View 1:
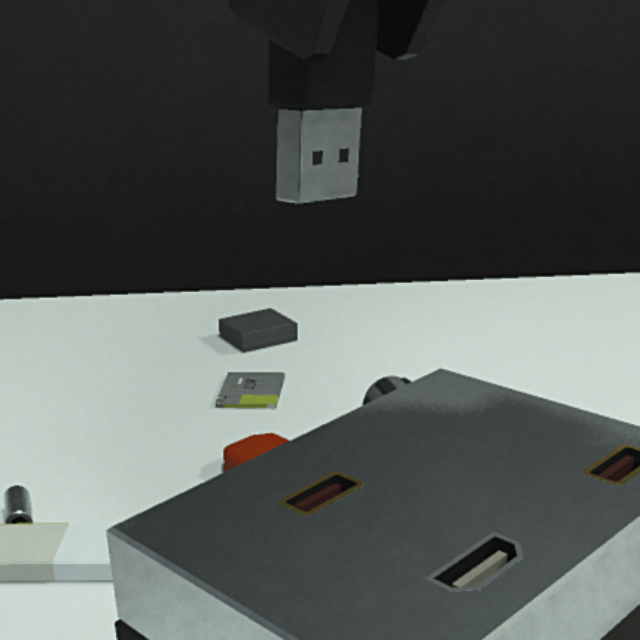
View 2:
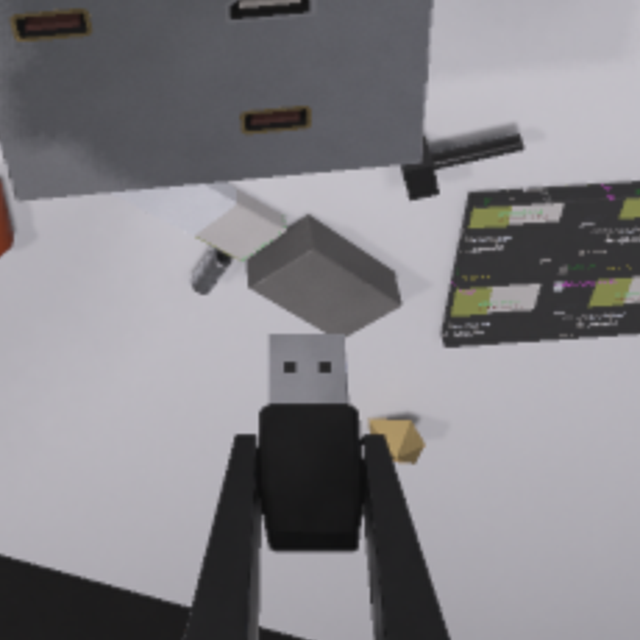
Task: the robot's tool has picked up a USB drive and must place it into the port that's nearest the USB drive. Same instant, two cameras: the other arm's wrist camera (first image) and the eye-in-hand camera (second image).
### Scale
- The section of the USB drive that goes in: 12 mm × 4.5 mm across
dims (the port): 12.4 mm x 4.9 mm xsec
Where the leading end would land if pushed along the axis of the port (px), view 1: (322, 492)
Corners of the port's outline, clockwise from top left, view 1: (284, 502), (336, 474), (359, 483), (306, 512)
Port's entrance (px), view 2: (276, 120)
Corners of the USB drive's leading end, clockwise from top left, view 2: (268, 332), (344, 332), (344, 348), (269, 348)
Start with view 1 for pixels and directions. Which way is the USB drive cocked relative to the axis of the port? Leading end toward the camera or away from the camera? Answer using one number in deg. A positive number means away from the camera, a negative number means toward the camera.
-4
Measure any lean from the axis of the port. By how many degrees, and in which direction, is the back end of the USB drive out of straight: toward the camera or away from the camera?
4°, away from the camera
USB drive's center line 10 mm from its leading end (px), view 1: (320, 122)
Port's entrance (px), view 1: (322, 492)
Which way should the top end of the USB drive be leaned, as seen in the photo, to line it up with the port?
Left
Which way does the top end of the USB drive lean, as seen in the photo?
Right
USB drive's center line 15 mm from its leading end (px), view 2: (309, 435)
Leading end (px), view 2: (306, 340)
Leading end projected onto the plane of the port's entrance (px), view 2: (276, 120)
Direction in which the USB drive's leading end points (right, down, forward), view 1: [-0.01, 0.92, 0.38]
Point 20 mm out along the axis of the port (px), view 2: (287, 201)
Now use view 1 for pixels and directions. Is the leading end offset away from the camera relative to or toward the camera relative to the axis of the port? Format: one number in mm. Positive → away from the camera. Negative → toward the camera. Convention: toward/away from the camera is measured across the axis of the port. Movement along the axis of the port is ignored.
0.0
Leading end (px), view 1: (316, 197)
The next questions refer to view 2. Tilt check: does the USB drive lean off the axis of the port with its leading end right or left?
Right
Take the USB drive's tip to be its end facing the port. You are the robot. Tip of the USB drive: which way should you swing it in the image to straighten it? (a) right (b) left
b
